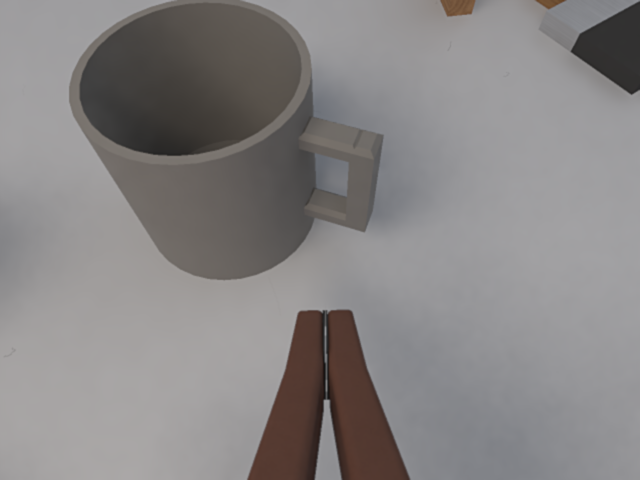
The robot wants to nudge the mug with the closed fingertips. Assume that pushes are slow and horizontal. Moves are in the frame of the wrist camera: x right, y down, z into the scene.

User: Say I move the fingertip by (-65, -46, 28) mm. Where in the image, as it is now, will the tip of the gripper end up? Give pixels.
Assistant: (143, 191)

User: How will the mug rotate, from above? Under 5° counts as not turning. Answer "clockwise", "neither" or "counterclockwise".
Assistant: clockwise

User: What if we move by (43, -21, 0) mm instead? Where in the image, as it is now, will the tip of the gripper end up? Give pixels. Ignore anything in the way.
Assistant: (469, 264)

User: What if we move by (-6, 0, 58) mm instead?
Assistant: (308, 306)

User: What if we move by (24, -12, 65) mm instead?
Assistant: (378, 275)

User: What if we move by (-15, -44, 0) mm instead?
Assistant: (275, 188)
